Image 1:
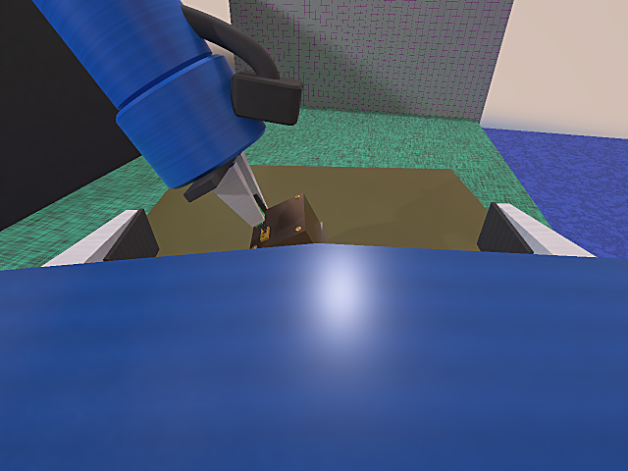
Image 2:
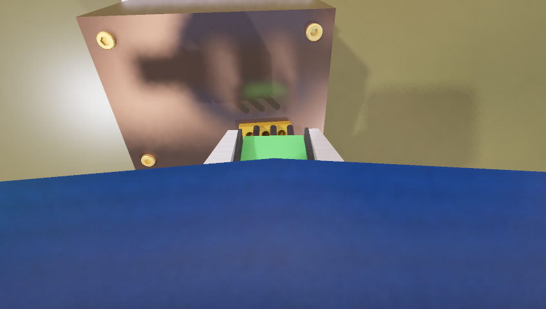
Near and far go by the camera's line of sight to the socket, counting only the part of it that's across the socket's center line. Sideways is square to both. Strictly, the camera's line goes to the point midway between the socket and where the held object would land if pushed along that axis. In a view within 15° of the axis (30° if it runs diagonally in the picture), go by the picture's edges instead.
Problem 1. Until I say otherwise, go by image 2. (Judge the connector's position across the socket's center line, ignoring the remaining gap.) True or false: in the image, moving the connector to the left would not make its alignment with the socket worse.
True
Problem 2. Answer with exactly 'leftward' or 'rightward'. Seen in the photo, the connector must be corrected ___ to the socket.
leftward
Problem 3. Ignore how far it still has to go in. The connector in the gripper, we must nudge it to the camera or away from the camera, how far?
Away from the camera, 3.8 mm.
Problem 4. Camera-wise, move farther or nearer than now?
Farther
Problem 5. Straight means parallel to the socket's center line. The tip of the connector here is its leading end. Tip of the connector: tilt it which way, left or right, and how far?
5.3° to the left
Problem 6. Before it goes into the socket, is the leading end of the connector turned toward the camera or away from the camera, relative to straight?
toward
